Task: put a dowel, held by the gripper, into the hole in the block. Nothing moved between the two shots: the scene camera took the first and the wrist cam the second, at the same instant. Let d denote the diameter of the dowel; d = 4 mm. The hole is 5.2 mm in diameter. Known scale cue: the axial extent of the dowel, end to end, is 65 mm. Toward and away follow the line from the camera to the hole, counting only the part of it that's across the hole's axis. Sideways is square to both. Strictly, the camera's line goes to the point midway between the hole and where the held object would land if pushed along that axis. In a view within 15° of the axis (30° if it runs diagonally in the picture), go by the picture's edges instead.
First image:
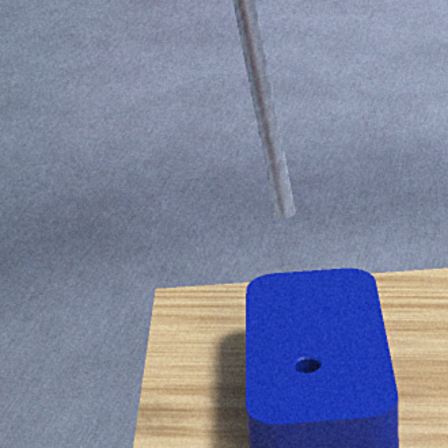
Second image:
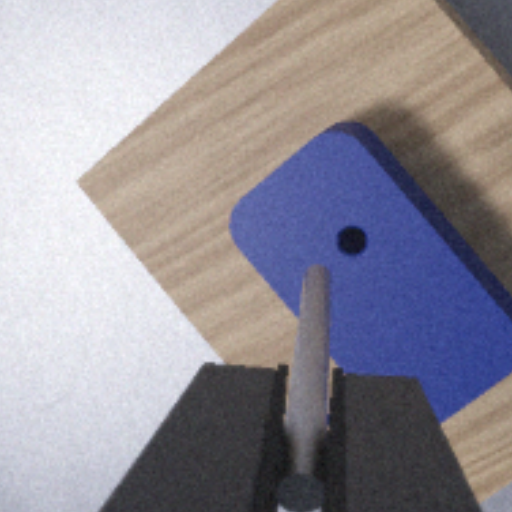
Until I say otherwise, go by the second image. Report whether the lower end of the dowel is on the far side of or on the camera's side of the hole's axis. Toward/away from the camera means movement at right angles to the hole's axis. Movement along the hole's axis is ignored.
camera's side
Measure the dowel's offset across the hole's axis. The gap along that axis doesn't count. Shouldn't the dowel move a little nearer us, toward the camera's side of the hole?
No
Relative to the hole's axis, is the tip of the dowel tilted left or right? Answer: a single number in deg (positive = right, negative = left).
-8
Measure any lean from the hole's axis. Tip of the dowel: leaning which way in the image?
Left
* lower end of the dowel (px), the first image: (285, 214)
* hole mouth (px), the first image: (307, 364)
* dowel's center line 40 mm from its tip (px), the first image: (246, 10)
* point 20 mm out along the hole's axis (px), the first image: (302, 284)
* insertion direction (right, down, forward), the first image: [0.04, 0.88, 0.47]
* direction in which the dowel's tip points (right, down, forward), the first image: [0.16, 0.91, 0.38]
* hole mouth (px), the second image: (352, 241)
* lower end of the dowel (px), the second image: (317, 277)
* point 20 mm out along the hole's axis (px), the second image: (334, 269)
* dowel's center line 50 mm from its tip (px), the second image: (306, 420)
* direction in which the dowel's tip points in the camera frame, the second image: [0.05, -0.04, 1.00]
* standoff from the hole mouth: 37.5 mm
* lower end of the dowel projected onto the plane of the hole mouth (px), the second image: (353, 223)
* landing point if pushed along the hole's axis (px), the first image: (296, 372)
